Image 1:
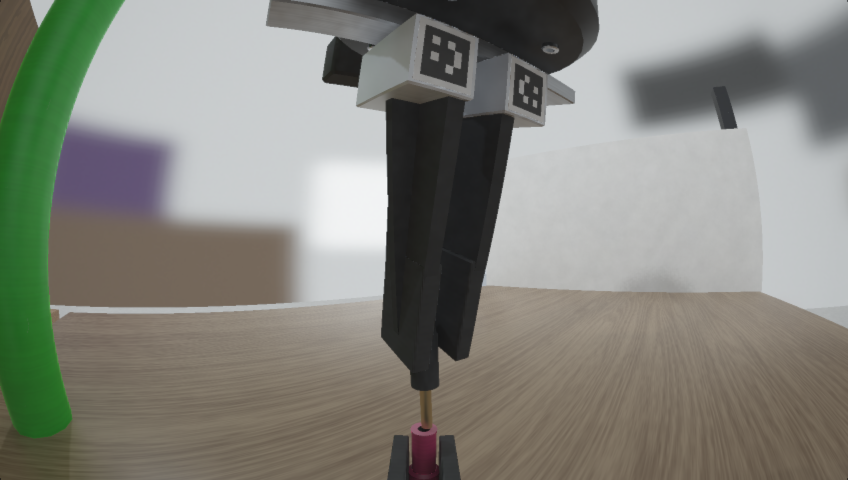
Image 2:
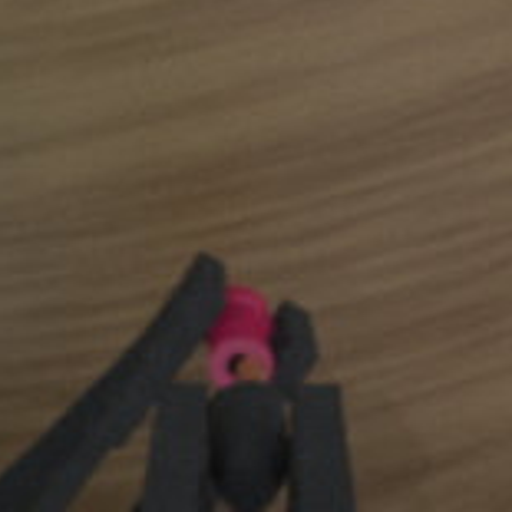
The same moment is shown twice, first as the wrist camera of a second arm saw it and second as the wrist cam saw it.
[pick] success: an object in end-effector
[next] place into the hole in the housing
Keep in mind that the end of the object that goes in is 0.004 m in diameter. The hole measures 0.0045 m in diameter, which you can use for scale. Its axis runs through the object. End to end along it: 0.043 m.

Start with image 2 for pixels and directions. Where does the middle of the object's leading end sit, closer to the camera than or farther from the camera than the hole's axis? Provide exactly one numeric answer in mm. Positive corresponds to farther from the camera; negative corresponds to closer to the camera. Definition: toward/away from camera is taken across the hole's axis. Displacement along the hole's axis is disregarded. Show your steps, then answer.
Image 2: tip at (249, 366), hole at (241, 365)
Image 1: tip at (427, 427), hole at (423, 428)
Let g be the gap along the axis, d the offset away from image 2's camera, and s the offset to the right in image 2
s ≈ 1.3 mm
In image 2 it looks 0.2 mm out along the axis: 0.35 g + 0.94 d - 0.01 s = 0.2
In image 1 it looks 0.6 mm out along the axis: 0.84 g - 0.43 d + 0.34 s = 0.6
Solving: g = 0.3 mm, d = 0.1 mm
=> +0.1

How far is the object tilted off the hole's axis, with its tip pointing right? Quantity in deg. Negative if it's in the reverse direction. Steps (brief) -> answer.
Tip at (249, 366)
30 mm back along its center line: (248, 446)
If it were straight, that would be at (261, 445)
The difference has a component of 12.1 px left
At about 8.31 px/mm, that's 12.1 / 8.31 = 1.5 mm
Its tail end leans asin(1.5 / 30) = 3° that way, so its tip points right
=> +3
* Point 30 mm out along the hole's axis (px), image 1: (423, 352)
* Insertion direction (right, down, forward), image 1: [0.00, 1.00, -0.05]
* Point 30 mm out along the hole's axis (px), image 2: (250, 445)
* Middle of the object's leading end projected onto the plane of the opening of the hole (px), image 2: (249, 365)
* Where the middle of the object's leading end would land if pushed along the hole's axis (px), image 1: (427, 427)
